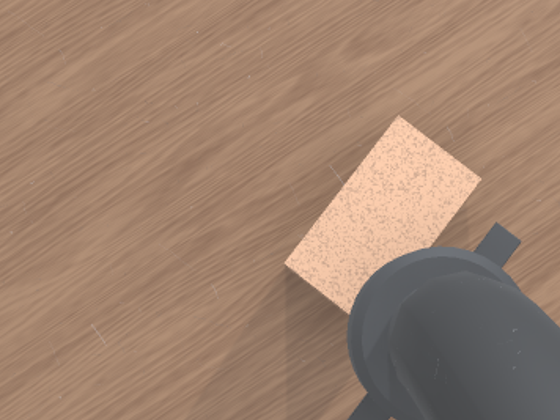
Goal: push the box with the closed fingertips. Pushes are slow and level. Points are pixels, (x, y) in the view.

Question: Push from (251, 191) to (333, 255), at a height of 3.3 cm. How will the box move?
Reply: It slides, and turns counterclockwise by about 10° (seen from above).
